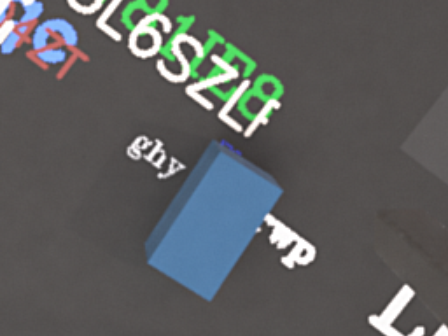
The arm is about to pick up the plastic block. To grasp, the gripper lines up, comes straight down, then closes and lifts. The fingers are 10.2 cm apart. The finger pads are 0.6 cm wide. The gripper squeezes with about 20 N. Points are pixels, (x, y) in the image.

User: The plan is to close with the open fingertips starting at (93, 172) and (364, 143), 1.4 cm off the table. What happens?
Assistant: It slips out as the fingers close.
